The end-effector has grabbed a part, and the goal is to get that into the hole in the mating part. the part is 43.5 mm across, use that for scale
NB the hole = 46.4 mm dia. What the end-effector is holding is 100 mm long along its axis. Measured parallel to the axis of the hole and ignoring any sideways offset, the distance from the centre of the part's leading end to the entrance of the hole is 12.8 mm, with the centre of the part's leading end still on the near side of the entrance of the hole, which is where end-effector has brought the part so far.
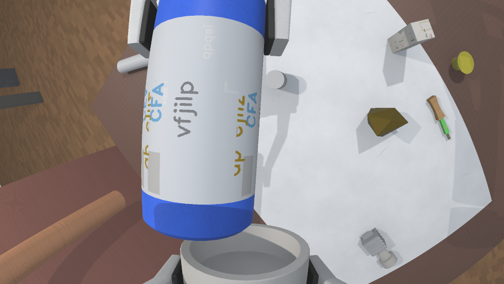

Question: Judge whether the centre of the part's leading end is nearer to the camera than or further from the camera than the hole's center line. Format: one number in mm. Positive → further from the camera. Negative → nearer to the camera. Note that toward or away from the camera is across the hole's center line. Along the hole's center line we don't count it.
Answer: -2

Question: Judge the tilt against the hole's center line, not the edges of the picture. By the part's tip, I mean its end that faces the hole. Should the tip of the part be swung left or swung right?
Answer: It should be swung right.

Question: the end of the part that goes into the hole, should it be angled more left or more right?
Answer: right

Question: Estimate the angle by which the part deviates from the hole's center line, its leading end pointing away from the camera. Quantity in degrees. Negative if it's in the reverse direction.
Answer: 1

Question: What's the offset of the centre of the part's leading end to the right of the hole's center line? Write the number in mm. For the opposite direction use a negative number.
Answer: -19

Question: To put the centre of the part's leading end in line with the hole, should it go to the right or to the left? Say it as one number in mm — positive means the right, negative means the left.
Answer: 19

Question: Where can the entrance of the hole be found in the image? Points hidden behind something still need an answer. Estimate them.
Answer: (245, 245)

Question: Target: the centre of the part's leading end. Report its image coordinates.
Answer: (197, 218)

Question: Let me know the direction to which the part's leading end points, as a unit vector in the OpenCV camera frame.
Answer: [-0.06, 1.00, 0.05]

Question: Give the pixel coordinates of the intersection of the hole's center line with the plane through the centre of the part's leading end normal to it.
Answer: (245, 217)

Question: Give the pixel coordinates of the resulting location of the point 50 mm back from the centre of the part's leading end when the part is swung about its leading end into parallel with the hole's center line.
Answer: (197, 90)

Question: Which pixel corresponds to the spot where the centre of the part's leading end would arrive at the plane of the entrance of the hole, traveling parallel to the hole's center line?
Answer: (199, 247)
